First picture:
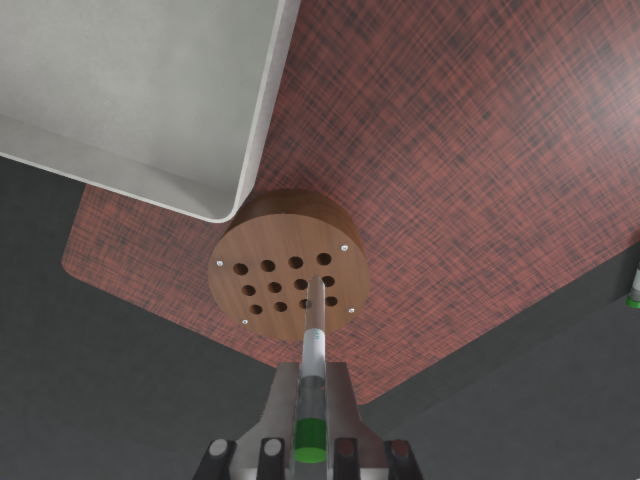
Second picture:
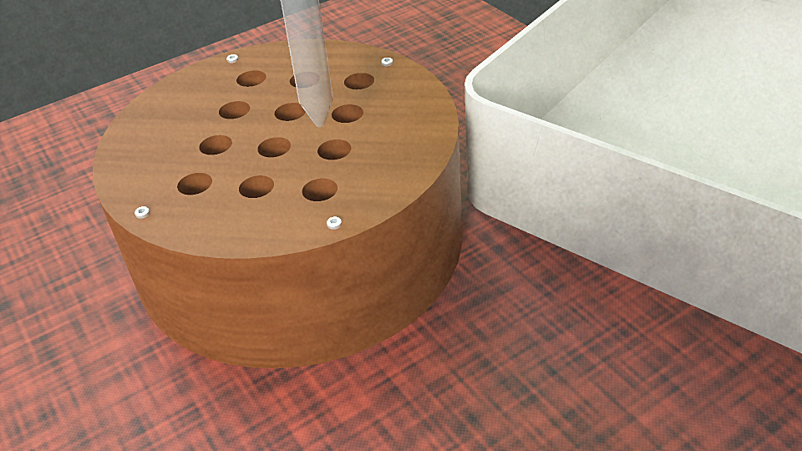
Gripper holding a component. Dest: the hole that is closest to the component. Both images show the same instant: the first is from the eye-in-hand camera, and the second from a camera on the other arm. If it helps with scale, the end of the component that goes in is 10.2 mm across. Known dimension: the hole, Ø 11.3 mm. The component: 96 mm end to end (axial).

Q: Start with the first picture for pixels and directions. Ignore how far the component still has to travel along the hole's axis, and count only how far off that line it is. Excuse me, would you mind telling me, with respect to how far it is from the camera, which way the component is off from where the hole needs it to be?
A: Too near the camera
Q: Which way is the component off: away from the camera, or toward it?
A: toward
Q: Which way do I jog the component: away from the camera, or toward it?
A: away
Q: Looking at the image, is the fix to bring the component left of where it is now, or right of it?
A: The fix is to bring it right.
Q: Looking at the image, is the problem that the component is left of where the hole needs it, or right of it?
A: It's left of it.
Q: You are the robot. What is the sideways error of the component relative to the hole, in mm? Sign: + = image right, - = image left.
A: -5.2 mm
